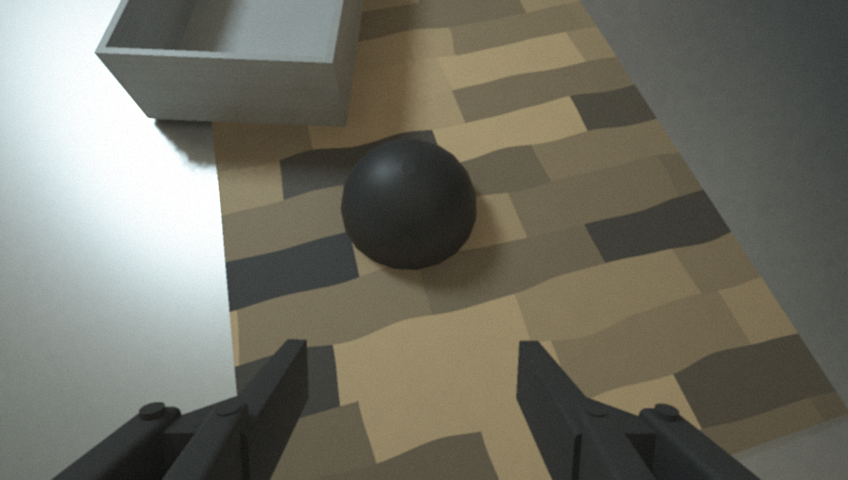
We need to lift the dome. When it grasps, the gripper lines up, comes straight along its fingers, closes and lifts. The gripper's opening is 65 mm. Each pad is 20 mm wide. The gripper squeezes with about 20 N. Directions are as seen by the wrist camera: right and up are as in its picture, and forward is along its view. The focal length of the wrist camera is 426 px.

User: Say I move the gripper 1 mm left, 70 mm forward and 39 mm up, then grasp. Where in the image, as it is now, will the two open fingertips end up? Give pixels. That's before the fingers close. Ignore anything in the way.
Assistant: [345, 241] and [482, 243]

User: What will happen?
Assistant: It slips out as the fingers close.

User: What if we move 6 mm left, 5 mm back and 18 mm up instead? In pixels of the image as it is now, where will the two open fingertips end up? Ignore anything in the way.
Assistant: [283, 314] and [502, 316]

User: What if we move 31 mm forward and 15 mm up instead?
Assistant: [329, 305] and [499, 307]
